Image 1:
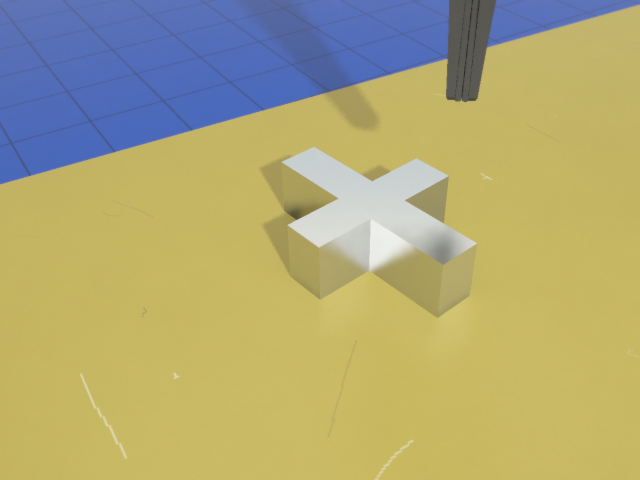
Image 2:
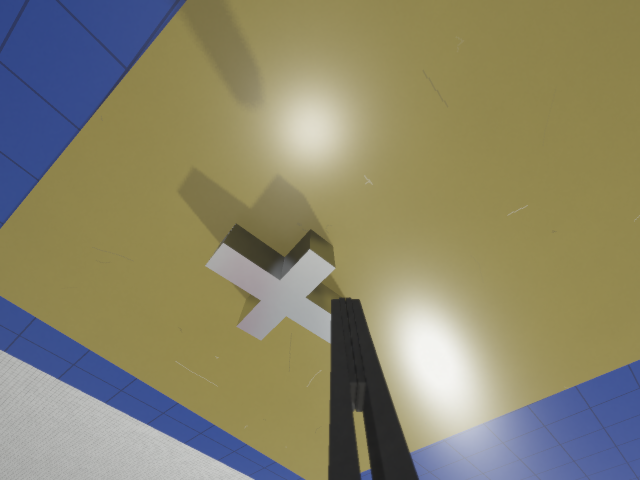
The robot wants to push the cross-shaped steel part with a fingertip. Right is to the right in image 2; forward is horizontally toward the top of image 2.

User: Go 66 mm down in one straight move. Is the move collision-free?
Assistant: No
